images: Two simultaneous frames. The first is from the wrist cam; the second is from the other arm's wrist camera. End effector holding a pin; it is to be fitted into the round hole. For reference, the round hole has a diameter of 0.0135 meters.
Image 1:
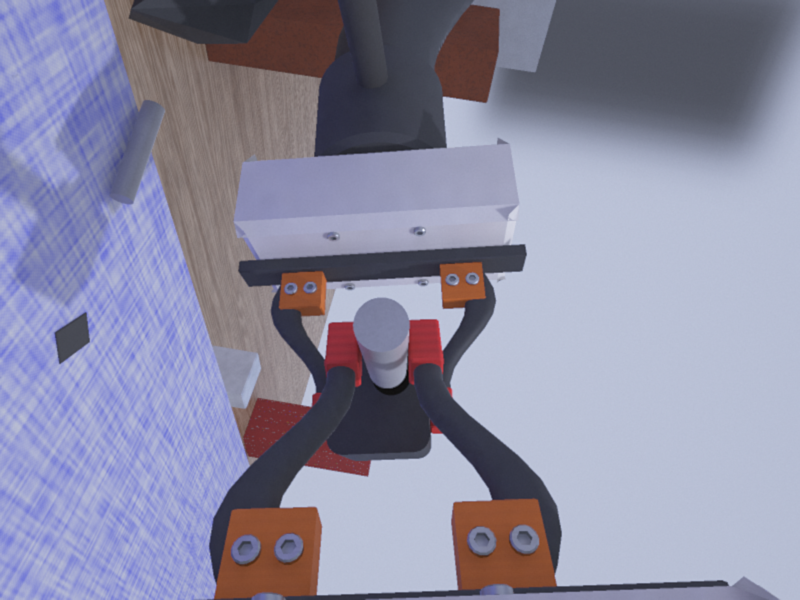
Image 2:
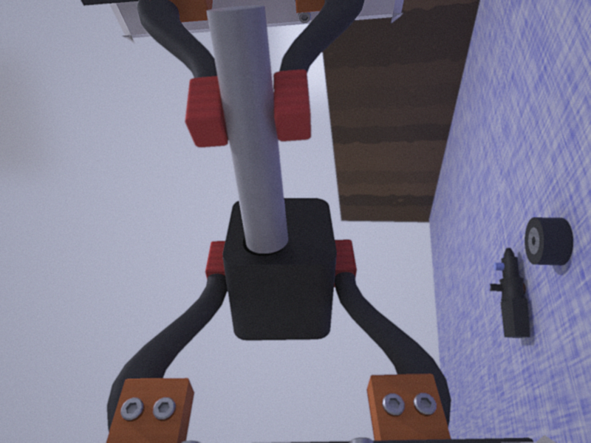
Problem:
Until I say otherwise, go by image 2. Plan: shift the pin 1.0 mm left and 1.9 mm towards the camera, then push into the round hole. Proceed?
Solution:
No. That move goes the wrong way. Swing the pin's rear end 3.6° right and 3.9° towards the camera, pivoting on its tip. Move the pin 1.0 mm left and 1.9 mm away from the camera. Then slide it straight in.
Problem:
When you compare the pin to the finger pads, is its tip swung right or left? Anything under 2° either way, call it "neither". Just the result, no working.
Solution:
neither
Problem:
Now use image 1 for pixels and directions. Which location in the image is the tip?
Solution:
[387, 369]
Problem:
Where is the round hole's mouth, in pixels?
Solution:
[391, 375]
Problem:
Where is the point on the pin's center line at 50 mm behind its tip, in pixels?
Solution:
[383, 336]
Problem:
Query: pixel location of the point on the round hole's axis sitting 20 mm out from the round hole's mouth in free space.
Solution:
[385, 362]
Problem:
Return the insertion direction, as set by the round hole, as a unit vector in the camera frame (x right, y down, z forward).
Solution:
[0.07, 0.35, 0.94]
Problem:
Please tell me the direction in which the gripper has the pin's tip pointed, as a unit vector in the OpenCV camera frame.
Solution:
[0.00, 0.29, 0.96]
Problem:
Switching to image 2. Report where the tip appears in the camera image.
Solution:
[267, 240]
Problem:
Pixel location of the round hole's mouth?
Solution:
[264, 241]
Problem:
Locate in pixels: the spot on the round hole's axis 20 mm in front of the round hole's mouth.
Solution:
[260, 186]
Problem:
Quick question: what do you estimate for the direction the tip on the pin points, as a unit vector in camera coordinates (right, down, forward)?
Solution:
[0.07, 0.84, 0.54]
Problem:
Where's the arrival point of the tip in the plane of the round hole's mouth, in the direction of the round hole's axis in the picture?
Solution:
[267, 245]
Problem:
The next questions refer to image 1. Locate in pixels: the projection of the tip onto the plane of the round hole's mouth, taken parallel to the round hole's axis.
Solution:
[388, 370]
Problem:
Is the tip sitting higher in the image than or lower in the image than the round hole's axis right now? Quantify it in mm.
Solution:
higher, 1.8 mm
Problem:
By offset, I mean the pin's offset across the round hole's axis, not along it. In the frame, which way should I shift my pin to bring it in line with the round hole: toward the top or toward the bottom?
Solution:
bottom
